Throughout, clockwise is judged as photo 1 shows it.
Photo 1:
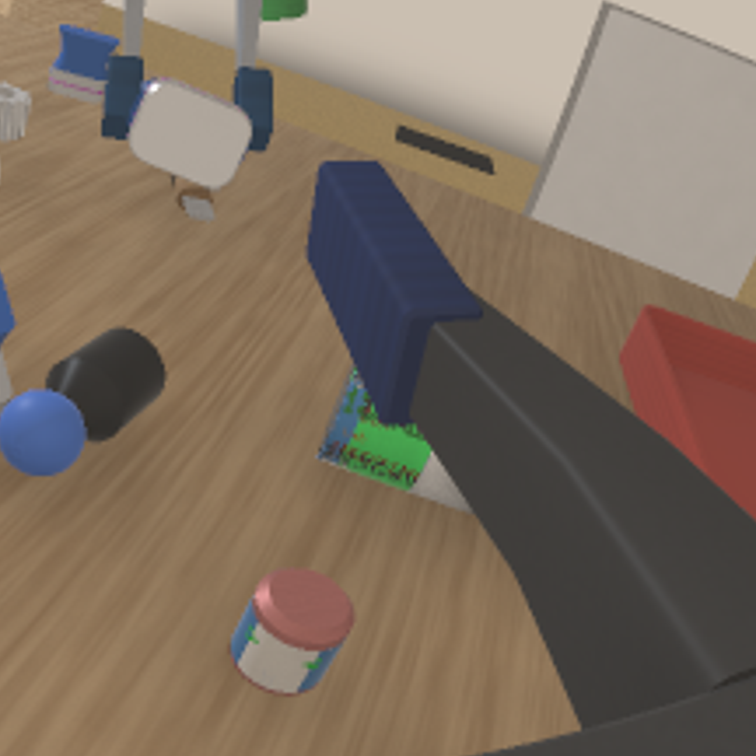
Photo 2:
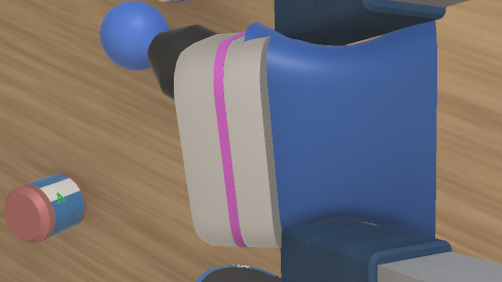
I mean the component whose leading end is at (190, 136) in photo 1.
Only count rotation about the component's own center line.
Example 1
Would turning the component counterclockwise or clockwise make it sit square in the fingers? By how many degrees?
17.6° counterclockwise
